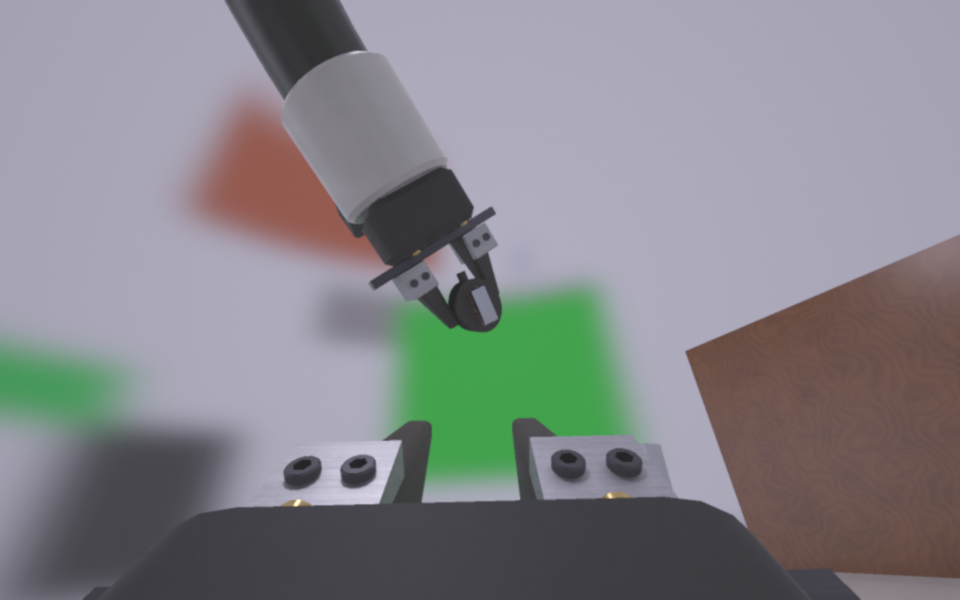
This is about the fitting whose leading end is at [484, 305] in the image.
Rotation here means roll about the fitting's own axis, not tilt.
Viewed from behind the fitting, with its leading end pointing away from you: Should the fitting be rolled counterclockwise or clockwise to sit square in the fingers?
clockwise

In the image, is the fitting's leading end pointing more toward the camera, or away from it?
toward
